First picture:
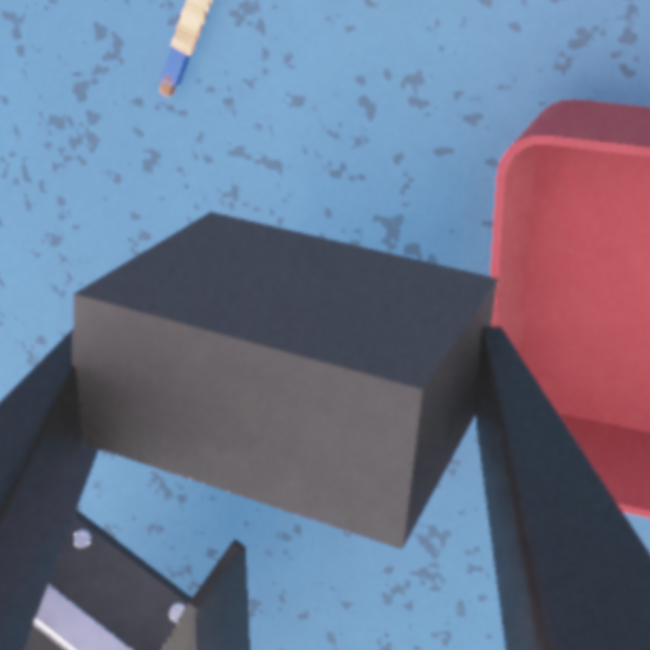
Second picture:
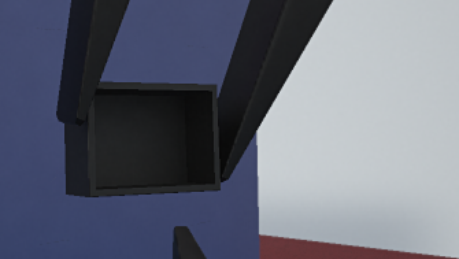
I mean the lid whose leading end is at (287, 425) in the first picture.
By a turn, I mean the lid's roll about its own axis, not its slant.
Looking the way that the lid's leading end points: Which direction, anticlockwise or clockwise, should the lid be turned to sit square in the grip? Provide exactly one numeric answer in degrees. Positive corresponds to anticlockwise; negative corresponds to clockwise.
20

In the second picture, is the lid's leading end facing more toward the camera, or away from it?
toward

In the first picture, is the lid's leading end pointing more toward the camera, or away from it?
away

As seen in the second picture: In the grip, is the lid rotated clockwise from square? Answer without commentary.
no
